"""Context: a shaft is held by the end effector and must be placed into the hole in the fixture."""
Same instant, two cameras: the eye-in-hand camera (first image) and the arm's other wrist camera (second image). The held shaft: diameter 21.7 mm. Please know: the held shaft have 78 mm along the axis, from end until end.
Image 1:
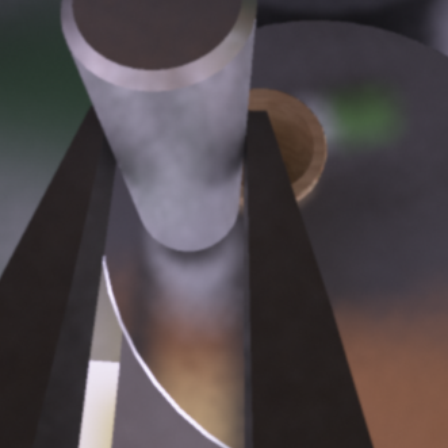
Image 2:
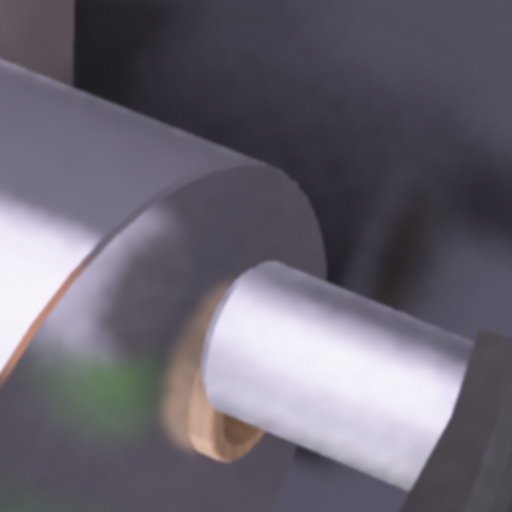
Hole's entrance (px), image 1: [263, 143]
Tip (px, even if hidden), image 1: [188, 201]
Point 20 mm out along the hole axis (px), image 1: [269, 105]
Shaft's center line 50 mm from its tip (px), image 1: [173, 104]
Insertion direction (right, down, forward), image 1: [0.08, 0.48, 0.87]
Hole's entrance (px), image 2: [260, 381]
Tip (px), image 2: [239, 333]
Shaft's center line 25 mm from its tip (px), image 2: [406, 402]
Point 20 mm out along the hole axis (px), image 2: [372, 428]
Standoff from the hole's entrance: 3 mm
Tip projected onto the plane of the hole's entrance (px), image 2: [221, 325]
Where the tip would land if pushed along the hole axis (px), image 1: [189, 205]

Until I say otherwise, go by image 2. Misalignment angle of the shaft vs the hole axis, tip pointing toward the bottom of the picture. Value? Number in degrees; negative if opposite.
-0.3

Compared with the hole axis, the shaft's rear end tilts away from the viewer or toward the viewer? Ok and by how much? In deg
Toward, 1.0°

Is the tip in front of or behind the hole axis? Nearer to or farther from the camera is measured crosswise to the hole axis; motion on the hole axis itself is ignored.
In front

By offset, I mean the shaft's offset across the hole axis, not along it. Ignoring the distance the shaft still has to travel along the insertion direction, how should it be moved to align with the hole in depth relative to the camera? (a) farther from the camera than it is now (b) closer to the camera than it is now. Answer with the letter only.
a

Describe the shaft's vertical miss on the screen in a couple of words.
Too far up

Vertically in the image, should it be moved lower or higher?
Lower

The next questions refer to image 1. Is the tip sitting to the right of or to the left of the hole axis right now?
Left

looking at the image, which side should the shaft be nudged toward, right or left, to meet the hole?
right
